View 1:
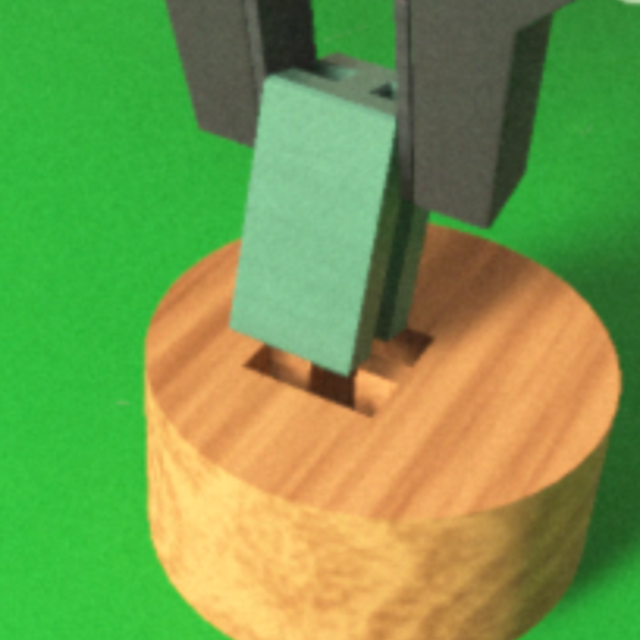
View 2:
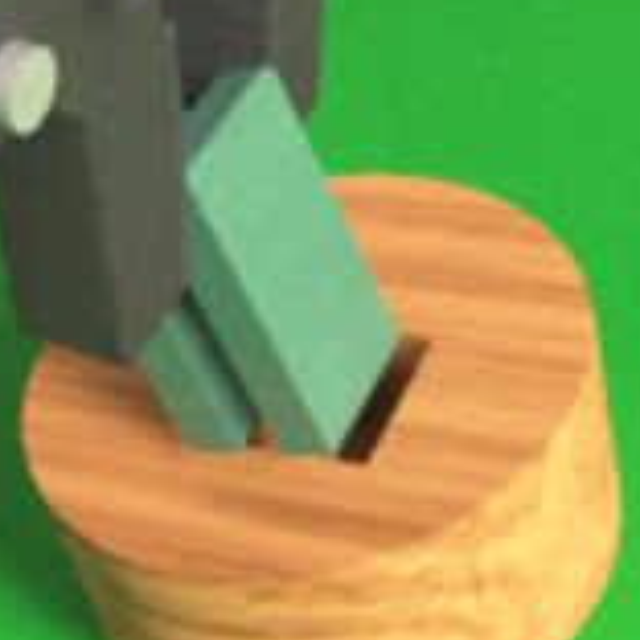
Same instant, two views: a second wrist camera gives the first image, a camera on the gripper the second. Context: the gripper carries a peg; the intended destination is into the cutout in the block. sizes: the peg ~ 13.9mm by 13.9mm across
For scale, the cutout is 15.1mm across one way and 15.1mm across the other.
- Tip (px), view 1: (319, 330)
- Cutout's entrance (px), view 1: (341, 351)
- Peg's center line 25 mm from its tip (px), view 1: (359, 107)
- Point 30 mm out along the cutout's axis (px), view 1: (361, 99)
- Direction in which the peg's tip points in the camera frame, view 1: [-0.19, 0.90, 0.40]
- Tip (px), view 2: (299, 398)
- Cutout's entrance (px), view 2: (319, 388)
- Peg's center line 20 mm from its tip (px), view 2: (197, 207)
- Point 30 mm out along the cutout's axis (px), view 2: (232, 94)
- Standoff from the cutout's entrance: 1.5 mm
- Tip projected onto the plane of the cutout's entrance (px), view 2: (302, 411)
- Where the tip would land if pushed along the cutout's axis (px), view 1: (319, 341)
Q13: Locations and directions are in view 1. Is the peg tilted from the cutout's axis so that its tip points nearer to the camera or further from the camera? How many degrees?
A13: Nearer, 10 degrees
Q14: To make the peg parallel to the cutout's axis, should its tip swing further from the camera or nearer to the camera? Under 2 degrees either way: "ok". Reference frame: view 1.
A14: Further
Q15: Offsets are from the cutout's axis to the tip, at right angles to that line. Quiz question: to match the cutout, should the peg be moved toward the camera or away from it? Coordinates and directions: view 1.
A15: Toward it
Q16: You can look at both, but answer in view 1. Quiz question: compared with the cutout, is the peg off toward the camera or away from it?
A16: Away from it
